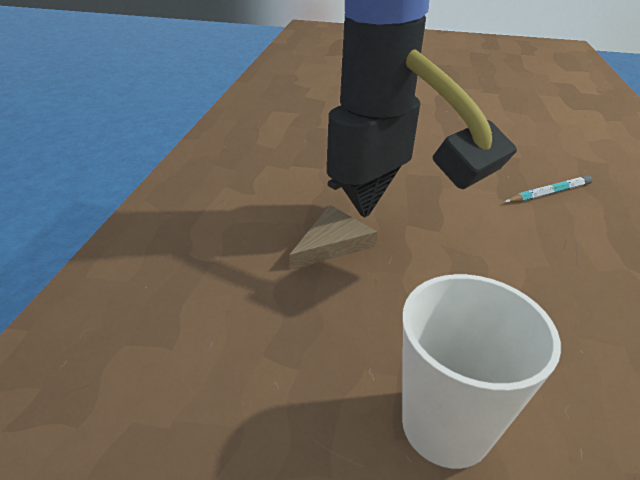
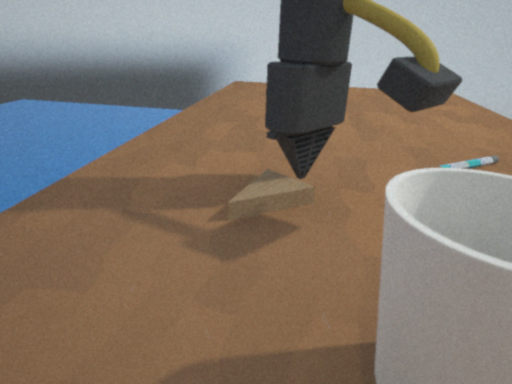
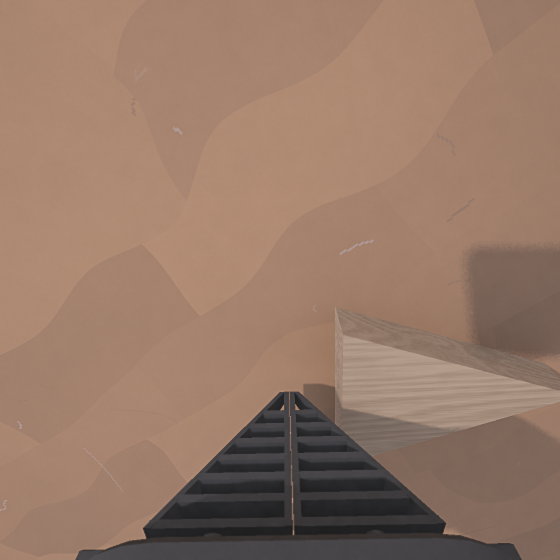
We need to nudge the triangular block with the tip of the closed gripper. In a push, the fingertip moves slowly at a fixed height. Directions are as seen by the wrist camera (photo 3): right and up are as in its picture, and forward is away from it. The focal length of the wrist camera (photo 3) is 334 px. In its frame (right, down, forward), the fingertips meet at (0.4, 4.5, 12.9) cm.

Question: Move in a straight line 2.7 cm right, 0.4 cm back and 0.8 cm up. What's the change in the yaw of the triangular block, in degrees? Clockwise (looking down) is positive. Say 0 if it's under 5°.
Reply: 7

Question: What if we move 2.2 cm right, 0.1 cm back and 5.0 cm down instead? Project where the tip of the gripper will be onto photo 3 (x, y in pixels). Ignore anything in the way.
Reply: (346, 527)

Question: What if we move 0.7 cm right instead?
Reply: (306, 397)

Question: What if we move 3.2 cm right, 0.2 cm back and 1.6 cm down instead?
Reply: (374, 440)

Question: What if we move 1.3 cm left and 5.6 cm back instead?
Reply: (235, 488)
